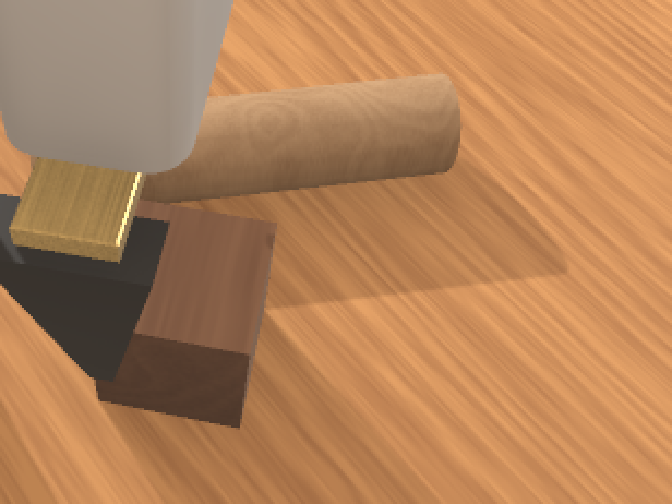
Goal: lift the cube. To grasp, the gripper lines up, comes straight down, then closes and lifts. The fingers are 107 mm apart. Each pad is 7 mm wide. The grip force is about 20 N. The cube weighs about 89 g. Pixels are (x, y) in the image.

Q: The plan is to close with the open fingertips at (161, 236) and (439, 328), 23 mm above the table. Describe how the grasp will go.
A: A finger hits the cube on the way in.
